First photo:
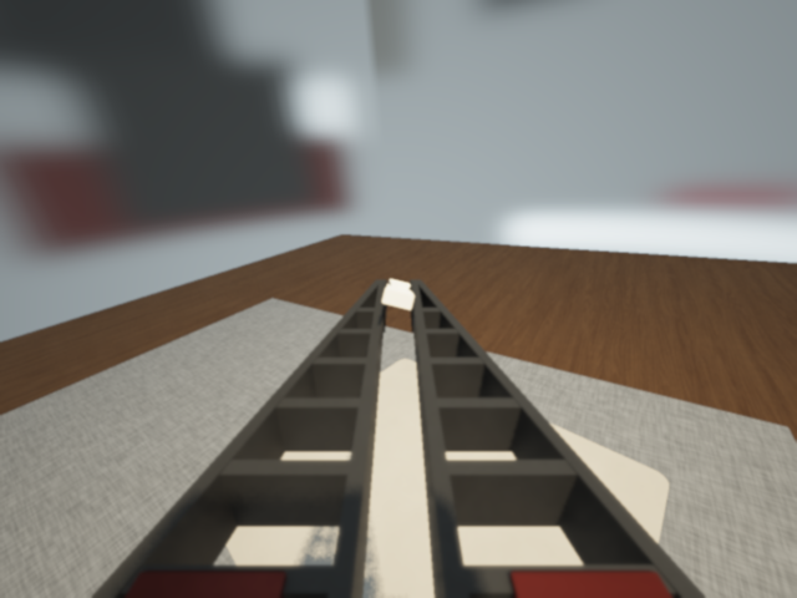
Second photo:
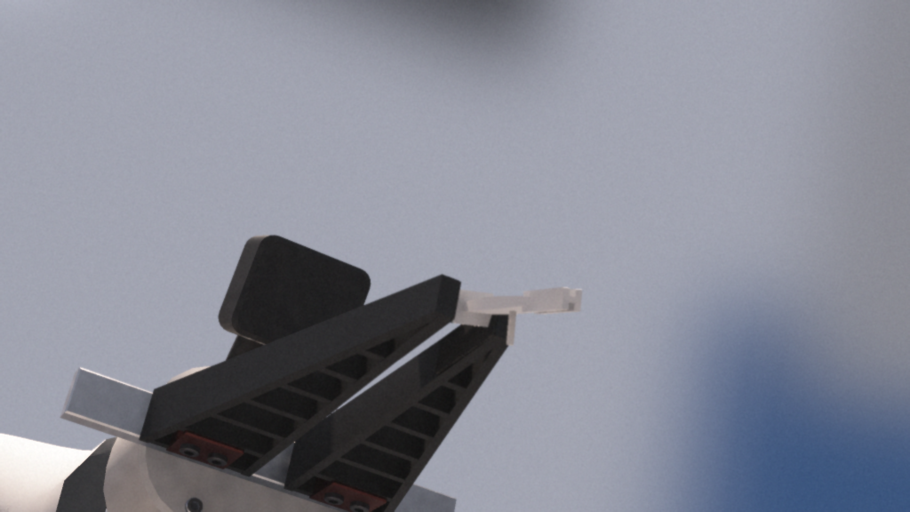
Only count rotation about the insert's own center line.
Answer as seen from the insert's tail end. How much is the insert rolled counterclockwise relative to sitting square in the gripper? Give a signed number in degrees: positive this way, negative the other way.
-14.1
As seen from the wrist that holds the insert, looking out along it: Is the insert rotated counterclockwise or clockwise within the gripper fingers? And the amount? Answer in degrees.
14.1 deg clockwise
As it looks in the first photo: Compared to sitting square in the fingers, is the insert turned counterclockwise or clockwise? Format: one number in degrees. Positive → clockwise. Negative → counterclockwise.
14.1
